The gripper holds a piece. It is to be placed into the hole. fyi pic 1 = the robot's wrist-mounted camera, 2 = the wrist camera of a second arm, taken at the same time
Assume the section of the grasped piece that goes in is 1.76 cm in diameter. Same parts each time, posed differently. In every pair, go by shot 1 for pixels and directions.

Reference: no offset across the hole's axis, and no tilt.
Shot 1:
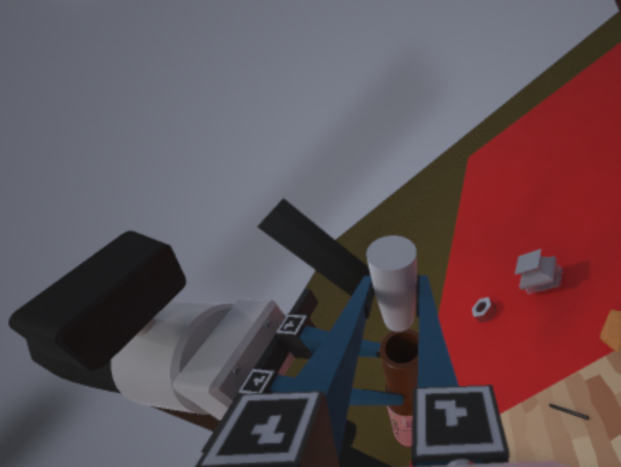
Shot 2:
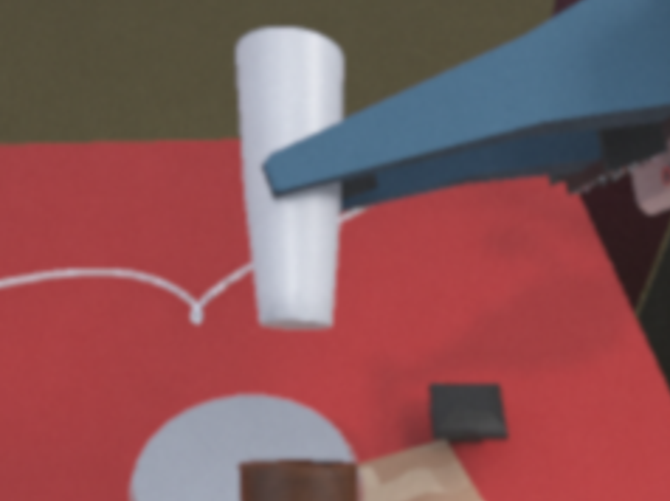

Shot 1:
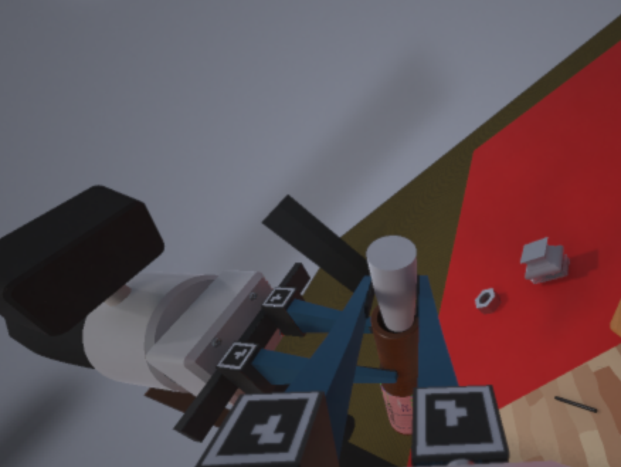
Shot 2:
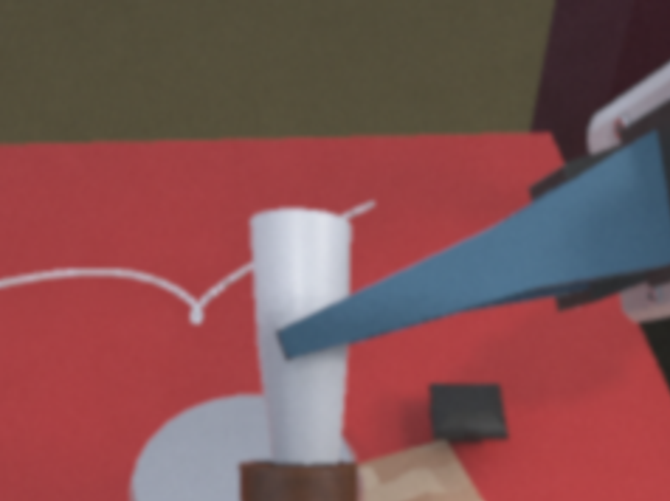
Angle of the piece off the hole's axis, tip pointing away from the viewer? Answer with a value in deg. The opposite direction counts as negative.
0

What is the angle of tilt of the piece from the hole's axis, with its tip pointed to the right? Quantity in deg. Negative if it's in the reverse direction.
0
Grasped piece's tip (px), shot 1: [399, 319]
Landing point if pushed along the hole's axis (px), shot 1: [399, 319]

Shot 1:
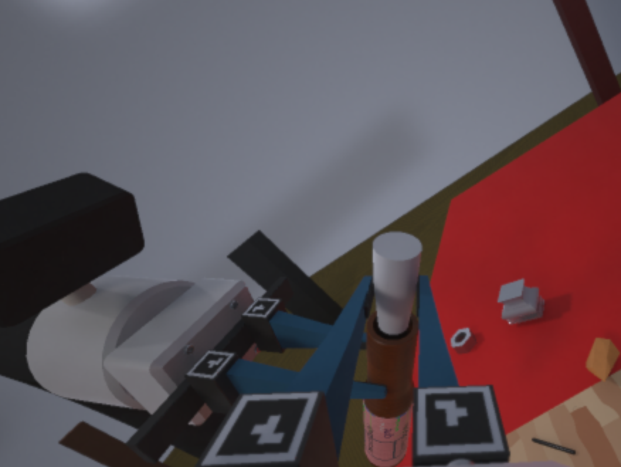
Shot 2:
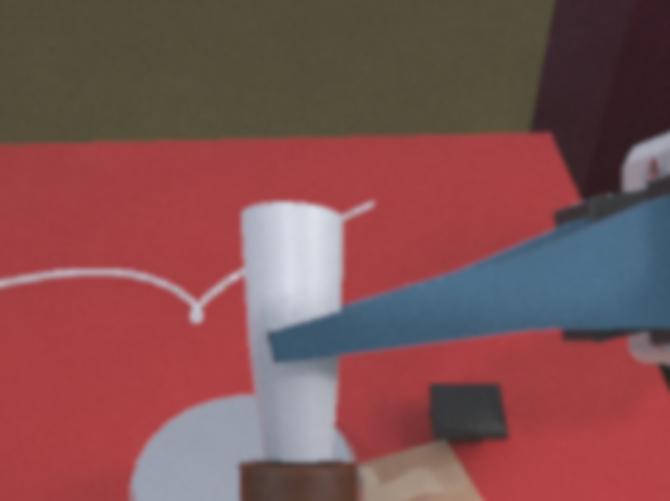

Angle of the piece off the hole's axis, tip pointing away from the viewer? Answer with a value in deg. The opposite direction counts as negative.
0

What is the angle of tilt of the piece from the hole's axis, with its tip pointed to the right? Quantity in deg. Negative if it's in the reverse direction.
0
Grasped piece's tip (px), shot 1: [393, 323]
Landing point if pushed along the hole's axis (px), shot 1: [393, 324]

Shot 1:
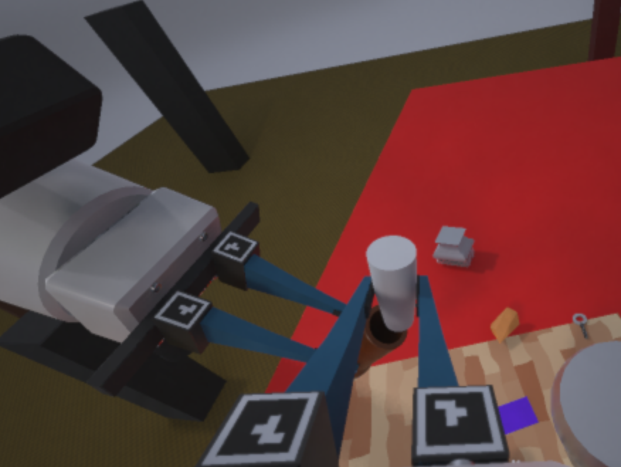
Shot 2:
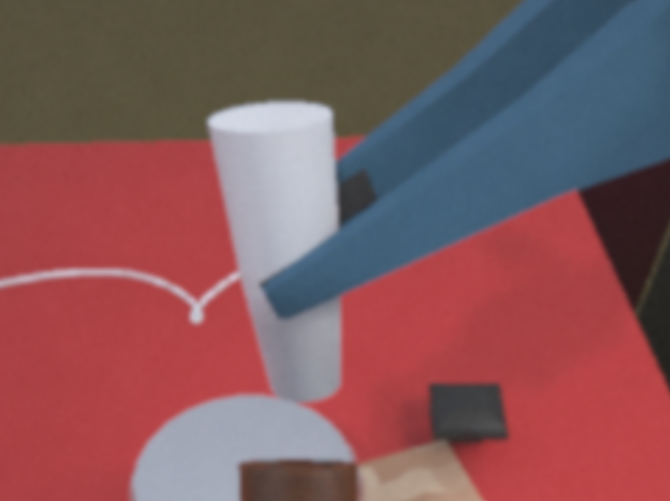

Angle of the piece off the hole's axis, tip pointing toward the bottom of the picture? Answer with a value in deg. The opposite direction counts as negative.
12

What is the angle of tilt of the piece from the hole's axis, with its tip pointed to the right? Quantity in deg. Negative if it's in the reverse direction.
29
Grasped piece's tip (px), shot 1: [399, 319]
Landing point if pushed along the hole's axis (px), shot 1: [386, 329]

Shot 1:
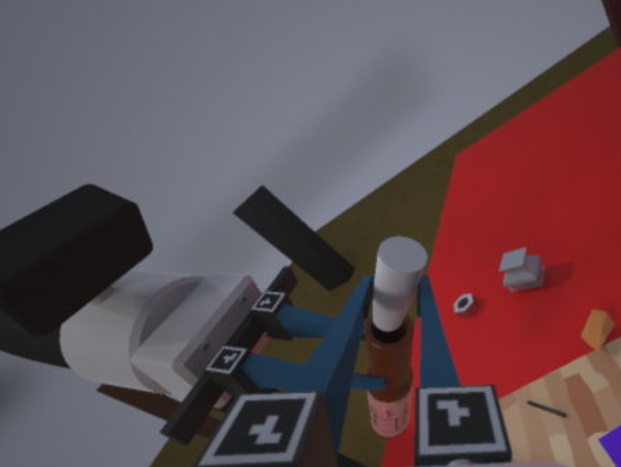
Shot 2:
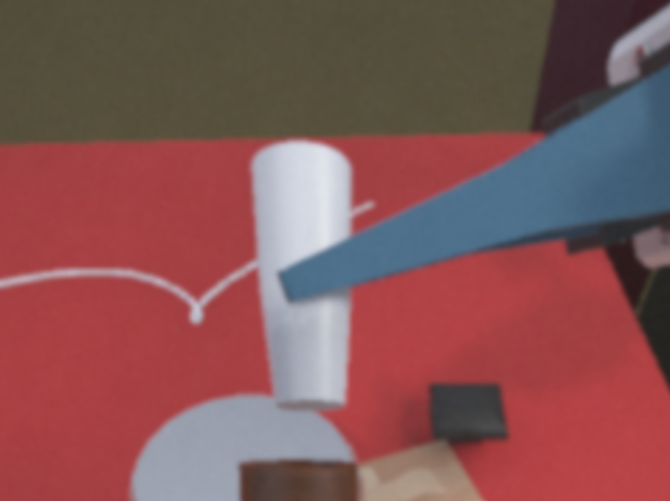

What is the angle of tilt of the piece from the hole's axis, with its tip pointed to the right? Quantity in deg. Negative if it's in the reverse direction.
-8
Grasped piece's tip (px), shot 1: [387, 318]
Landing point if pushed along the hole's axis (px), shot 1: [387, 331]
